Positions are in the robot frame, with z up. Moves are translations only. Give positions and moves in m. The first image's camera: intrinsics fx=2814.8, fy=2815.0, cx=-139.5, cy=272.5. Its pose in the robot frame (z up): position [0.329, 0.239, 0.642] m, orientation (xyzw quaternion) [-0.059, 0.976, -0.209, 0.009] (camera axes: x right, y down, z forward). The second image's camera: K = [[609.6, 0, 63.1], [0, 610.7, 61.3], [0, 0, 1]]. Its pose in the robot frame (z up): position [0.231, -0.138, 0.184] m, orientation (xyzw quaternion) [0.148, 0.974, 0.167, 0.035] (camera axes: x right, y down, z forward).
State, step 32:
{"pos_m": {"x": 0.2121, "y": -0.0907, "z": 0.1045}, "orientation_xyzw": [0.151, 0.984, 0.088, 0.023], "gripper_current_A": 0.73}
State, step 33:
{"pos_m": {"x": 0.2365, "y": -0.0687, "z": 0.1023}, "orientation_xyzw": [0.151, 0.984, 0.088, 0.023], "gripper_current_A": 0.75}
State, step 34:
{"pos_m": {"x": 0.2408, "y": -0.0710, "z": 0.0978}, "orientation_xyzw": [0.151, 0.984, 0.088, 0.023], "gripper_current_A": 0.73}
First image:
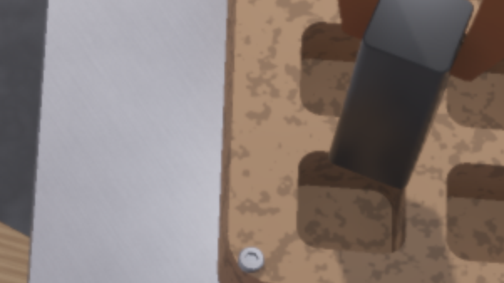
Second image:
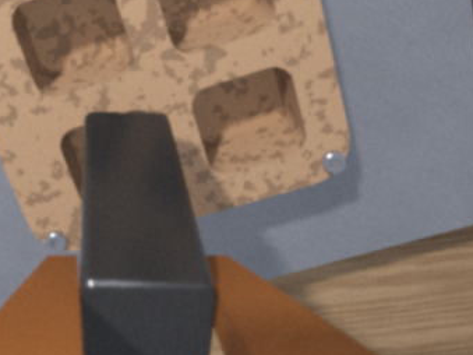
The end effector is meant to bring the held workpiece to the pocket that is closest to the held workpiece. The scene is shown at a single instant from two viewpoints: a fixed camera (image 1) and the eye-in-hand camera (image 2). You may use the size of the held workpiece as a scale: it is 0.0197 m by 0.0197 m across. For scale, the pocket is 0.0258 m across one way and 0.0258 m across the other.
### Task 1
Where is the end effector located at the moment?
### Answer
{"x": 0.2408, "y": -0.0710, "z": 0.0978}

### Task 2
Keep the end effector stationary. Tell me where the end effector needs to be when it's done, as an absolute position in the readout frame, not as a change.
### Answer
{"x": 0.2408, "y": -0.0710, "z": 0.0978}
